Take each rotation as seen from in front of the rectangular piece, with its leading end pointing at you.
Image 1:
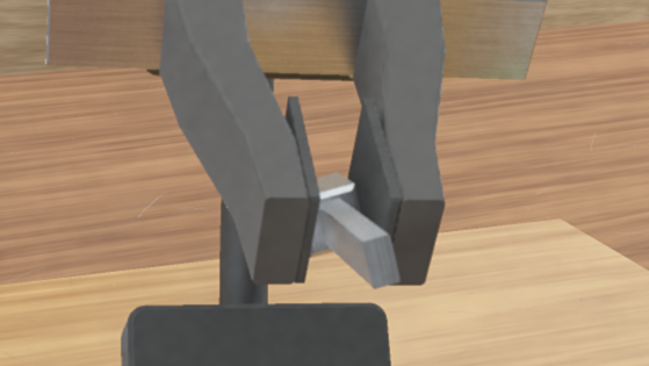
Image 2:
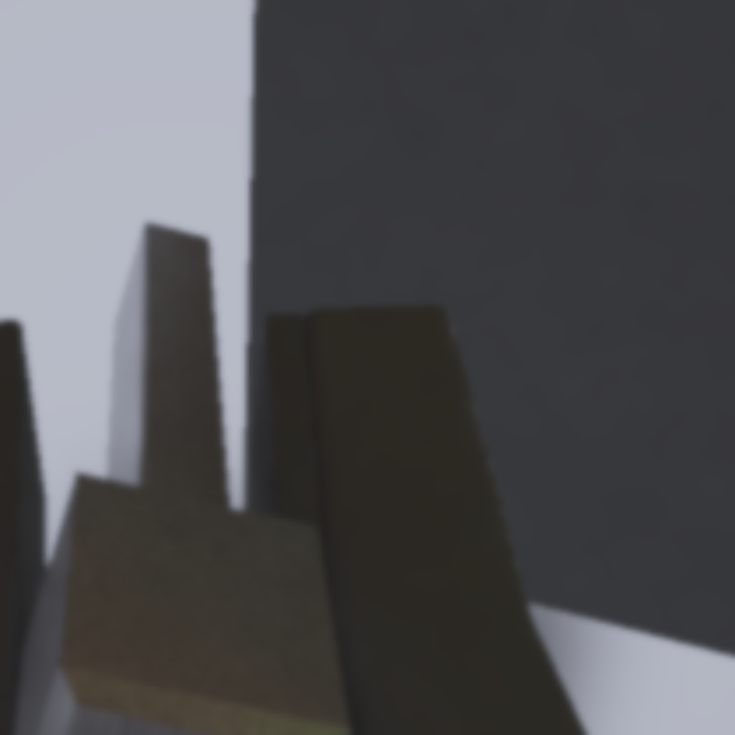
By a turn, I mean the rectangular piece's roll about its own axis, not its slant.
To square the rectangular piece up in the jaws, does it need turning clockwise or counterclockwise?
Clockwise
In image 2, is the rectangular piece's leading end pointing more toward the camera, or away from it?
Away
